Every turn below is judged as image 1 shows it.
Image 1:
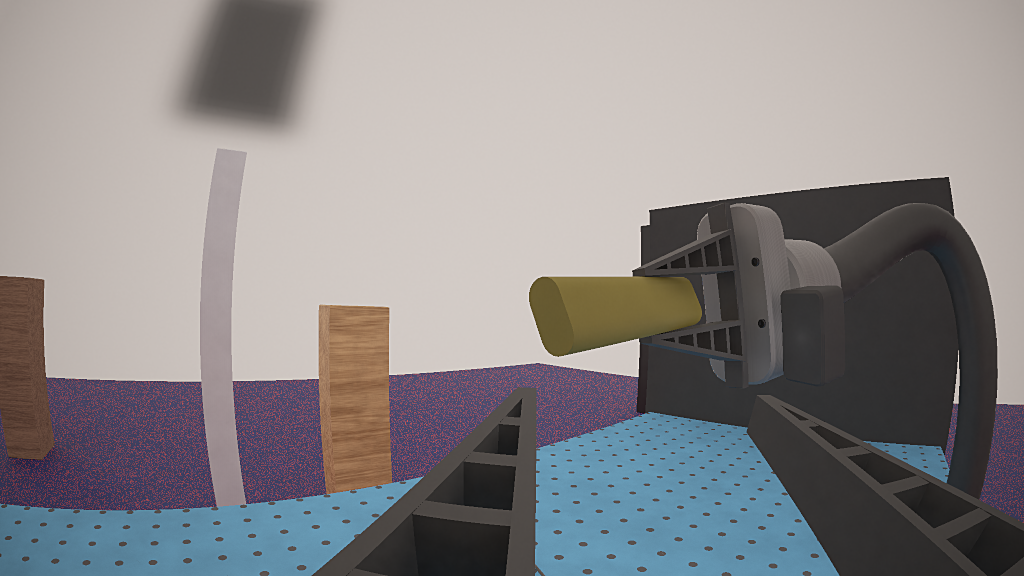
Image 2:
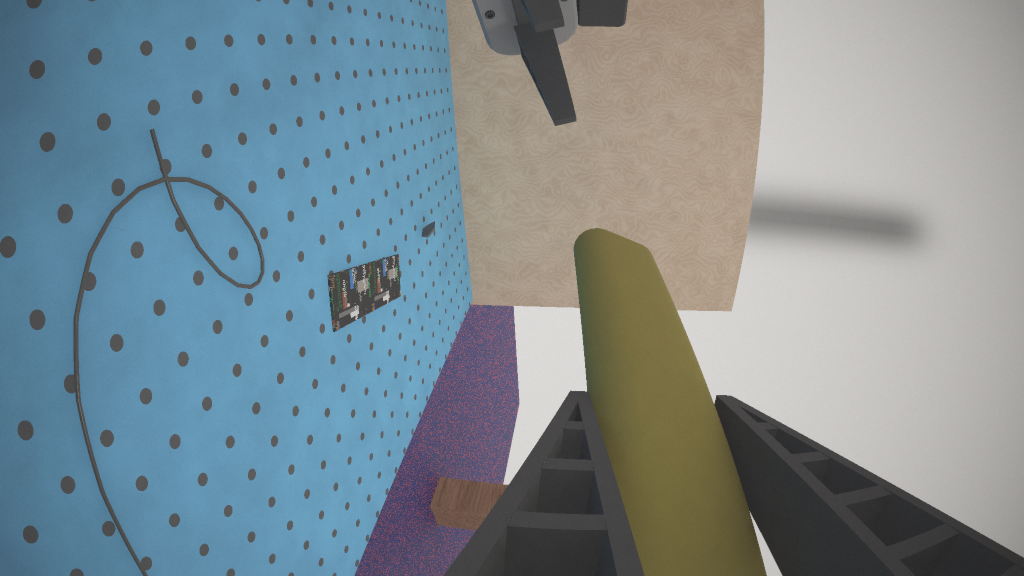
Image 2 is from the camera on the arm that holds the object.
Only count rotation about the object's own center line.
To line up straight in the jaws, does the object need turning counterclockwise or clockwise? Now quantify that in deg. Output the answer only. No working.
clockwise, 18 deg
